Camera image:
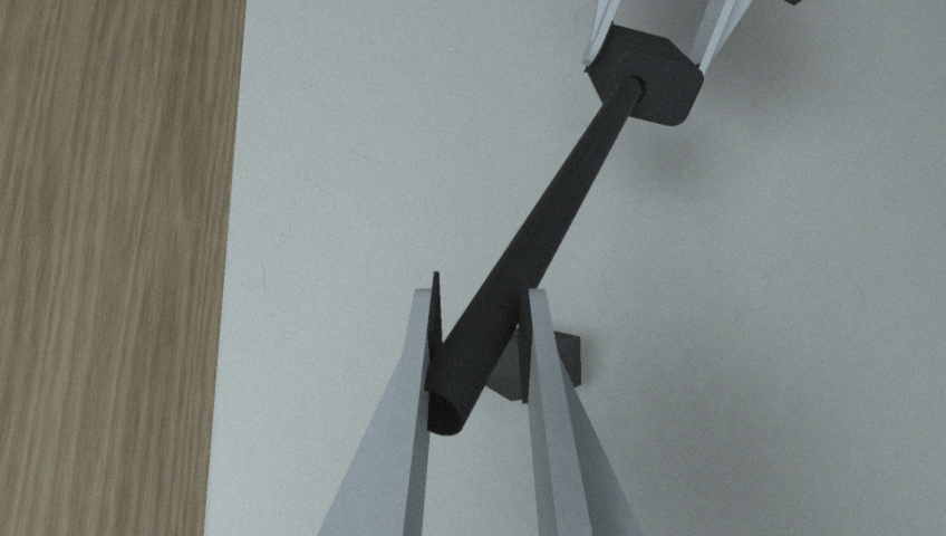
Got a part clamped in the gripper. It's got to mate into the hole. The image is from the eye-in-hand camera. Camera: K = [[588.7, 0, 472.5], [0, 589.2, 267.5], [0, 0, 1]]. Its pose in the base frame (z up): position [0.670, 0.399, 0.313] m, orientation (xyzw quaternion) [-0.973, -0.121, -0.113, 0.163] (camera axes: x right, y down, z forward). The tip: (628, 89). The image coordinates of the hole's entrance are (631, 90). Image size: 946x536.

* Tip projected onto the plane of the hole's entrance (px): (626, 87)
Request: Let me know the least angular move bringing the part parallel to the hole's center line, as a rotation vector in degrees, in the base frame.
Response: [-6, 12, 17]
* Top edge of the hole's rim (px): (634, 75)
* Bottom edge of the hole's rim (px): (629, 105)
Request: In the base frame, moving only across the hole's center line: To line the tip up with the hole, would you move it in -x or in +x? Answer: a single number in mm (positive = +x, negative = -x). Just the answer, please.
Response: 2
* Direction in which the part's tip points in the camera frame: [0.37, -0.52, 0.77]
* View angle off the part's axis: 18°
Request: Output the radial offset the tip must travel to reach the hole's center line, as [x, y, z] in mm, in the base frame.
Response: [2.2, -0.2, -0.3]
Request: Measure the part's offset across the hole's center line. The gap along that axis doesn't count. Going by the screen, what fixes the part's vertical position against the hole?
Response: Bring it lower
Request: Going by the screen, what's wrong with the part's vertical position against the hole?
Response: It's high
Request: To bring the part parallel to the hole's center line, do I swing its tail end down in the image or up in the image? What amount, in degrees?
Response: Down, 1°
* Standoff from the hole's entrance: 2 mm
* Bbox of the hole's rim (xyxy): [616, 75, 646, 105]
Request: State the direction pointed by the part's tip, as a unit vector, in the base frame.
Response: [0.35, 0.81, -0.46]
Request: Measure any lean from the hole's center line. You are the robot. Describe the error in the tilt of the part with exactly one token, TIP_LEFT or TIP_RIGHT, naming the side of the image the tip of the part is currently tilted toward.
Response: TIP_RIGHT
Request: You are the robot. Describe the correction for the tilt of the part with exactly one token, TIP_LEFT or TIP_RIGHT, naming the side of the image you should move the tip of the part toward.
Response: TIP_LEFT
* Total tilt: 21°
